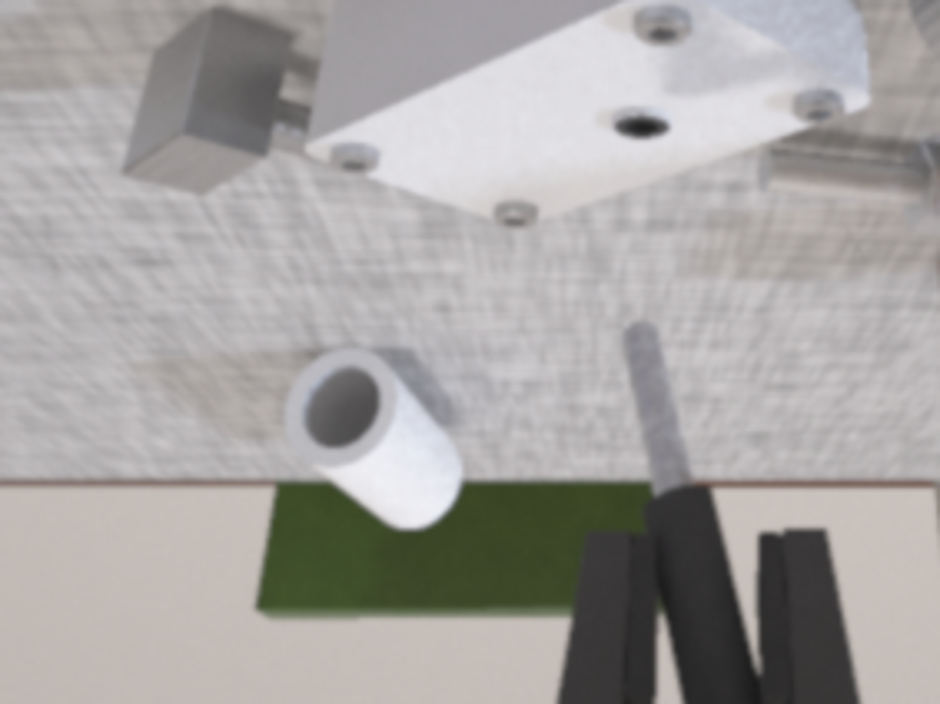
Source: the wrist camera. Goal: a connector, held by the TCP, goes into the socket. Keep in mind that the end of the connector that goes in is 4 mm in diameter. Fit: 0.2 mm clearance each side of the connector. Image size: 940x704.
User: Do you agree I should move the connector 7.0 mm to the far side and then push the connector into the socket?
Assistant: No. Tilt the connector's back end 13.5° left and 11.2° to the far side, pivoting on its tip. Then make that move, and guide it straight in.
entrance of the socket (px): (641, 127)
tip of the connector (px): (637, 327)
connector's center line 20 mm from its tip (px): (682, 522)
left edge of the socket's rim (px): (624, 127)
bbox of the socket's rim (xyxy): [624, 119, 659, 134]
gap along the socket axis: 25.6 mm
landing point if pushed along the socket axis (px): (642, 102)
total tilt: 17.5°
